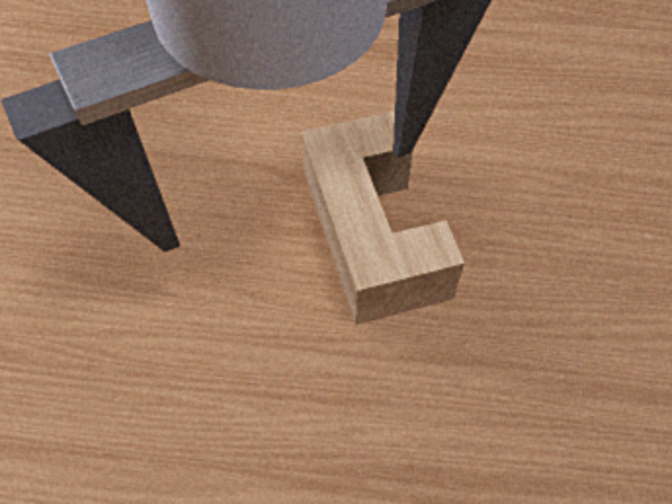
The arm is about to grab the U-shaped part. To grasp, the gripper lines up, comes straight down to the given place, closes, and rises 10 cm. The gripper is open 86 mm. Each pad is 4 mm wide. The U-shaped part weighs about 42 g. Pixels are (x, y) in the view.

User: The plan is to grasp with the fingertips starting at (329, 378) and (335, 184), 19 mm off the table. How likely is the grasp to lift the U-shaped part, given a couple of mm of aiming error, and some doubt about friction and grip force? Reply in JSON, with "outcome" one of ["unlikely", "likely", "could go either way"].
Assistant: {"outcome": "unlikely"}
